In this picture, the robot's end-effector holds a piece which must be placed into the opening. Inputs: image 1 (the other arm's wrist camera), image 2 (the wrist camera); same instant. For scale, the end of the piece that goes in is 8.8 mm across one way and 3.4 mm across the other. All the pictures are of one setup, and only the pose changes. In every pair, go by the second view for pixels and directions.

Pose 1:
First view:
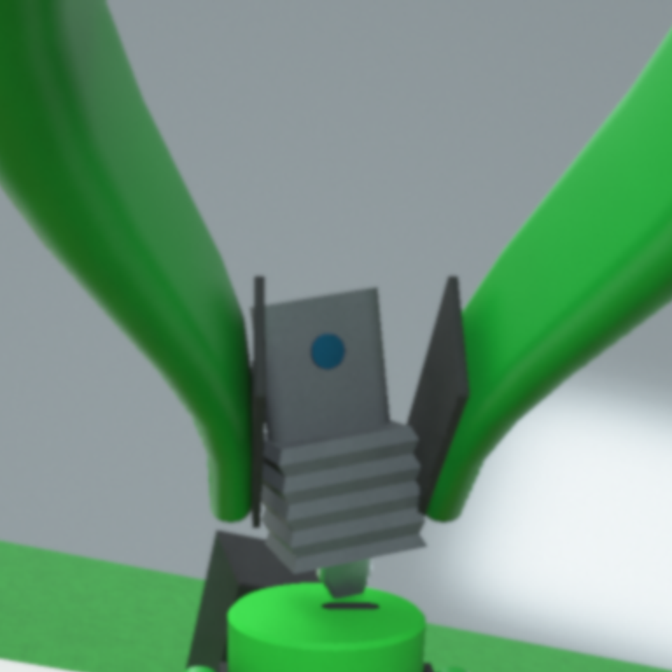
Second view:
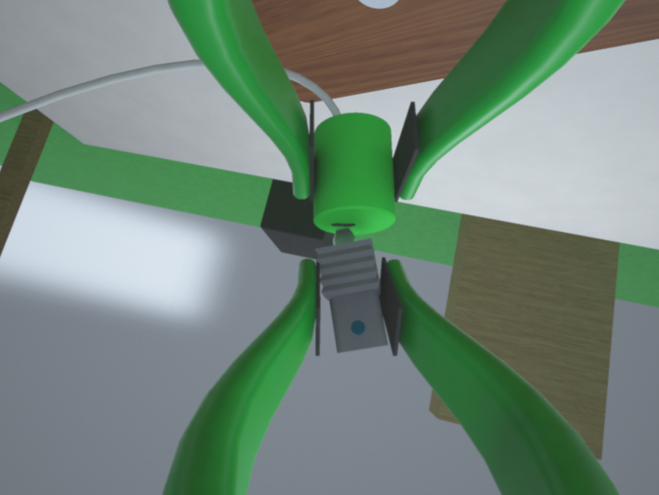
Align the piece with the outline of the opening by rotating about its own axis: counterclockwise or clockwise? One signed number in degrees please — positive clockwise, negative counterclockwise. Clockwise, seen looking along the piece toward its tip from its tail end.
11
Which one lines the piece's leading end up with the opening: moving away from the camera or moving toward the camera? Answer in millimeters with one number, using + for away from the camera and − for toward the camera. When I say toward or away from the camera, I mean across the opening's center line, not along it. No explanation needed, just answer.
-4
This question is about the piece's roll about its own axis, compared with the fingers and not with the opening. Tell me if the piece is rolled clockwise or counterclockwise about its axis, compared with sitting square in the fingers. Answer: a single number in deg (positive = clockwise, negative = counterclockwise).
-11
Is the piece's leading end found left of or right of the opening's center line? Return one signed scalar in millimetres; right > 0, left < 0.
0
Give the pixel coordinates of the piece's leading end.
(342, 229)
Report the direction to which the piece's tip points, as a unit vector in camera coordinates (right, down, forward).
[-0.15, -0.95, 0.26]
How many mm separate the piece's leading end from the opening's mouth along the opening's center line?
1 mm

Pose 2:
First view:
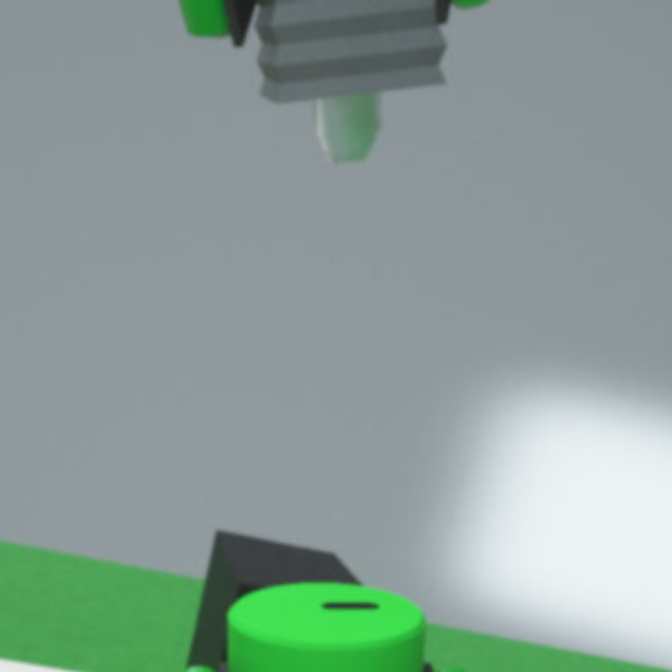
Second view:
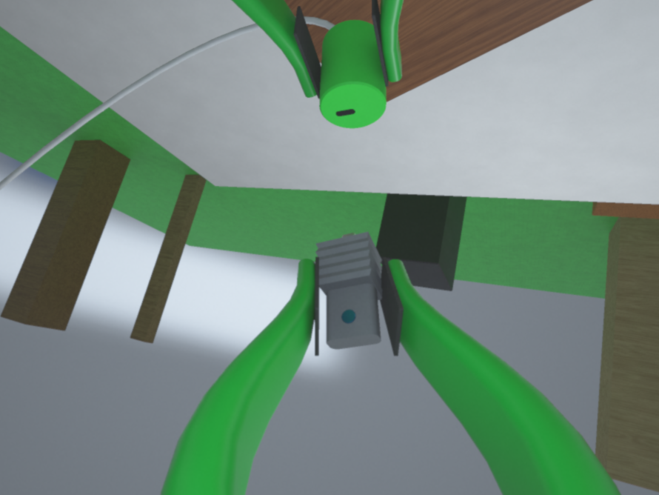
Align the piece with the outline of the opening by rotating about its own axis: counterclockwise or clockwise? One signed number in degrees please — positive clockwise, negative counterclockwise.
4
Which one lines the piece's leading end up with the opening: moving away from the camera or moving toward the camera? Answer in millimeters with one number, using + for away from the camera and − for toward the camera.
2
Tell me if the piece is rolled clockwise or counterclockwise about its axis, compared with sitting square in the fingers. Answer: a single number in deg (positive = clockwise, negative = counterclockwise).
-22
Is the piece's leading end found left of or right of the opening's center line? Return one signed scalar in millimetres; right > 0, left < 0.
2
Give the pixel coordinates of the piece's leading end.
(348, 235)
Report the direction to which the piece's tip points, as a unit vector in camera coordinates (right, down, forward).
[0.00, -0.82, 0.58]
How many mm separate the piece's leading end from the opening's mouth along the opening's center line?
63 mm

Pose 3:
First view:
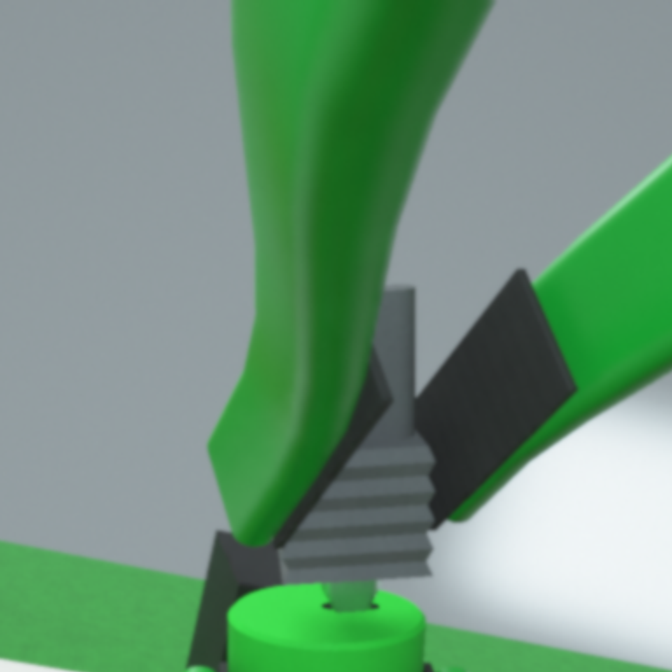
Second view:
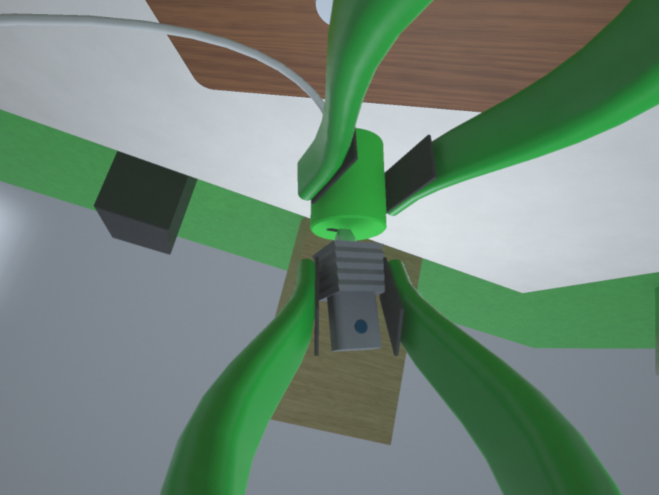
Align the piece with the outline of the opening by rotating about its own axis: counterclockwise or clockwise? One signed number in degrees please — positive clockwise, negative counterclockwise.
0
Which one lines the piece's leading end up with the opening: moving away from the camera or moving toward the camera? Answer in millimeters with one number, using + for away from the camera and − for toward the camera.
5
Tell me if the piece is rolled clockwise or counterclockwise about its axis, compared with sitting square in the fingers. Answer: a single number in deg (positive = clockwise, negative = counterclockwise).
24
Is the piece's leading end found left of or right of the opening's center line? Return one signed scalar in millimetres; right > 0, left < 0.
3
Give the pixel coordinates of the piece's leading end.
(344, 229)
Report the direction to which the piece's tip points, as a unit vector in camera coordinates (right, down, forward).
[-0.08, -0.95, 0.29]
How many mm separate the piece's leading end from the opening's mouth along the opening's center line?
1 mm

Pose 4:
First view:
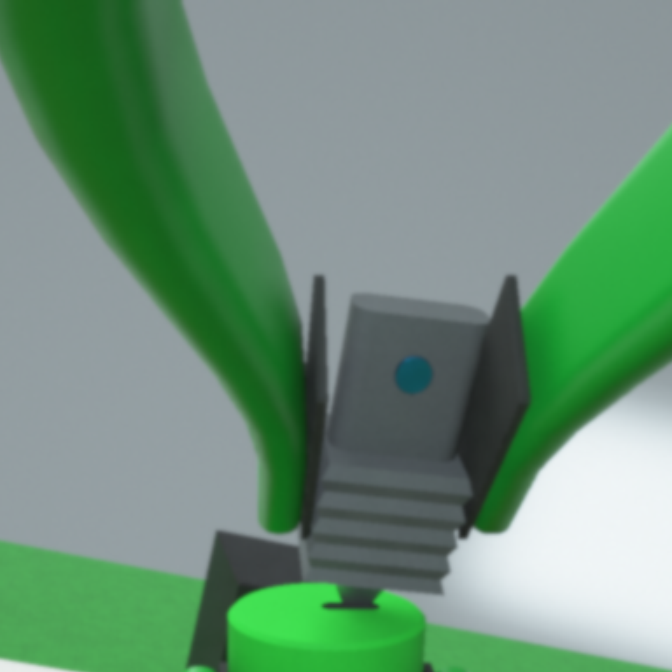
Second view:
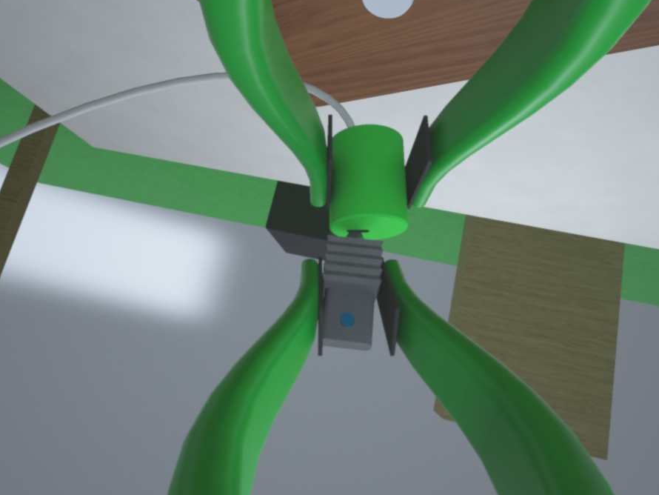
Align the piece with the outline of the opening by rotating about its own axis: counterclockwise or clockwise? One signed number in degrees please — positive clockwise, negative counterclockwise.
1
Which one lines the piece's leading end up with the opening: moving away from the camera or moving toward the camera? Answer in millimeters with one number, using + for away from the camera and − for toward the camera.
-1
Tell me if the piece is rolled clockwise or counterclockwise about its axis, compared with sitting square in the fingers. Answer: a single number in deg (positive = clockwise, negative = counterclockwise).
-1
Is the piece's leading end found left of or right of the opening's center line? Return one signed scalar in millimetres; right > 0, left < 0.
-1
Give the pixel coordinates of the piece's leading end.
(355, 233)
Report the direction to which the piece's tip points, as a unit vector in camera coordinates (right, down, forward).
[0.12, -0.86, 0.49]
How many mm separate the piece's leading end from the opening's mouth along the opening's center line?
1 mm

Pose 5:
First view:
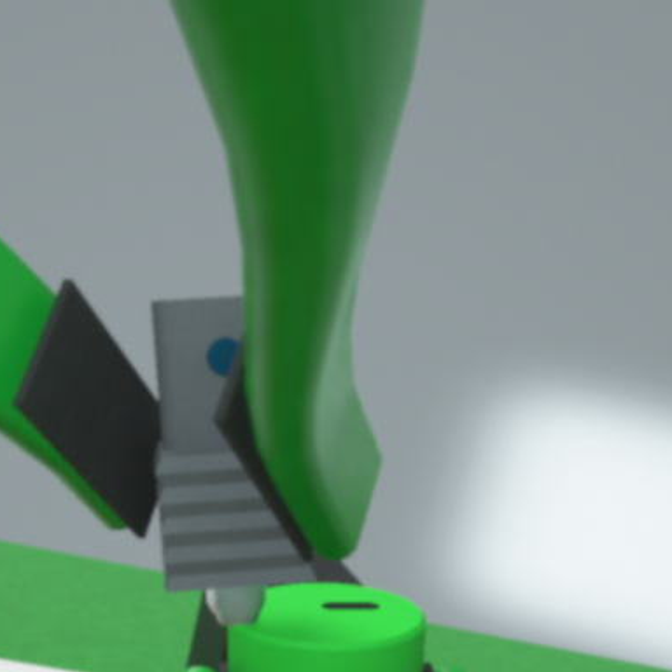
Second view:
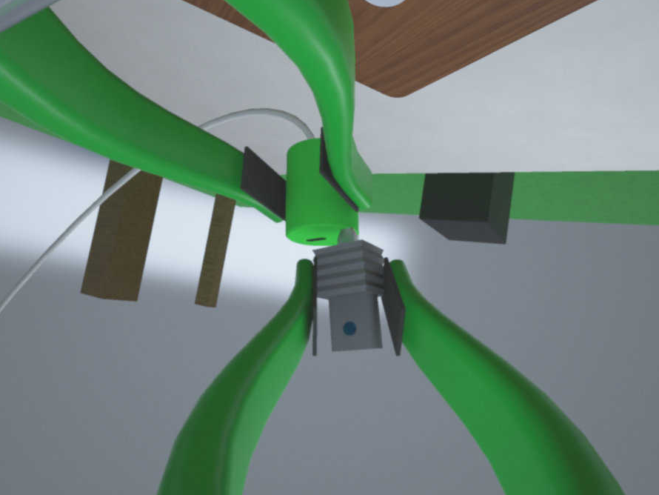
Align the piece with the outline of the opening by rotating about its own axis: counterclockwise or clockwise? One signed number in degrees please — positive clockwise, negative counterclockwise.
5
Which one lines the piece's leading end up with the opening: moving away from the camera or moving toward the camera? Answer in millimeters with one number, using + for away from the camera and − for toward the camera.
15
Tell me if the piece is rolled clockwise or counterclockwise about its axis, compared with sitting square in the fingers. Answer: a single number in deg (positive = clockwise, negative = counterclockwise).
-31
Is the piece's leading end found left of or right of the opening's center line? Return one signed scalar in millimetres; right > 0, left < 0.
13
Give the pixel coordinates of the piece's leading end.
(346, 229)
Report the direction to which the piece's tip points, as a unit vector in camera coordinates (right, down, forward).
[-0.06, -0.97, 0.25]
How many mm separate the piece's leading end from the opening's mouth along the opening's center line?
0 mm
